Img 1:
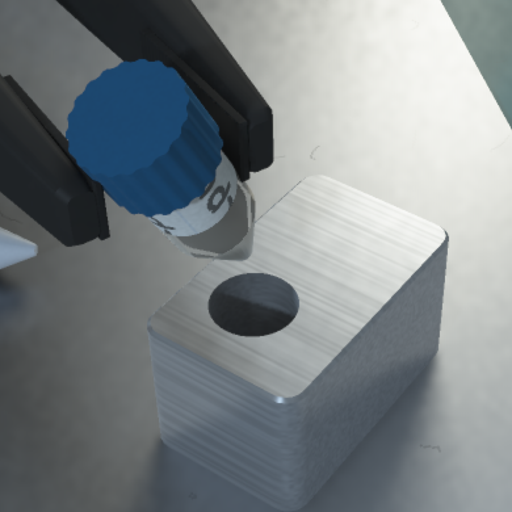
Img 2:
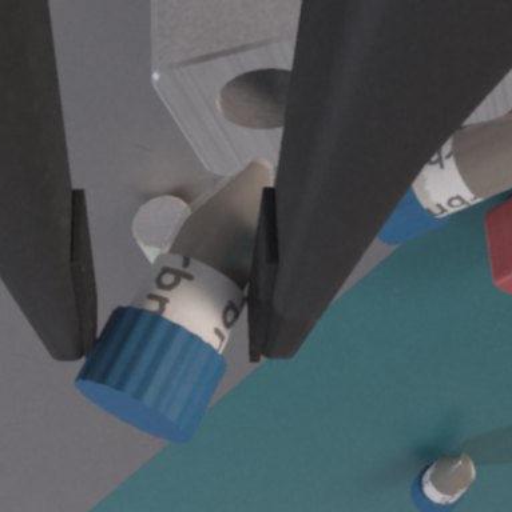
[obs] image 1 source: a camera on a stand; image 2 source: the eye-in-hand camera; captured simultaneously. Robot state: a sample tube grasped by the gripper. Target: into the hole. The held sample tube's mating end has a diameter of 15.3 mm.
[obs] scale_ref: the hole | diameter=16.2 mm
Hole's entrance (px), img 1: (253, 304)
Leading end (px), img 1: (242, 251)
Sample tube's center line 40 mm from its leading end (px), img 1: (141, 133)
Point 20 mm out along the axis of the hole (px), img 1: (249, 218)
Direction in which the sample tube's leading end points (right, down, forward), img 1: [0.31, 0.40, 0.87]
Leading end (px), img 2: (262, 163)
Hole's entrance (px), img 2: (266, 100)
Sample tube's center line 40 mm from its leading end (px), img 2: (146, 384)
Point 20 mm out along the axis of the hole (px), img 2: (272, 206)
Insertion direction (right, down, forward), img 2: [0.00, -0.92, 0.40]
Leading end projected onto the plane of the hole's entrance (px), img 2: (258, 97)
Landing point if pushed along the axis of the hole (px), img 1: (245, 304)

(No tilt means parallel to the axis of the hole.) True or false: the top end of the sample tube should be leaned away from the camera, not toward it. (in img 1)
True

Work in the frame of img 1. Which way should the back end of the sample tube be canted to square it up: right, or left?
It should be canted right.

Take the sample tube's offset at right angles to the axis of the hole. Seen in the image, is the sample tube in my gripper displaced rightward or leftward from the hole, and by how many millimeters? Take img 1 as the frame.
Leftward, 1.5 mm

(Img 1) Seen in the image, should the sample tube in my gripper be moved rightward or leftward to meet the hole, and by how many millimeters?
Rightward, 1.5 mm

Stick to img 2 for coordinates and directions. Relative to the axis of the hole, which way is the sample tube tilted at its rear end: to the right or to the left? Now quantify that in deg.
Left, 28°

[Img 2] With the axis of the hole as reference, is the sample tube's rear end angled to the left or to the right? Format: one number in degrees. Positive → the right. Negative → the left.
-28
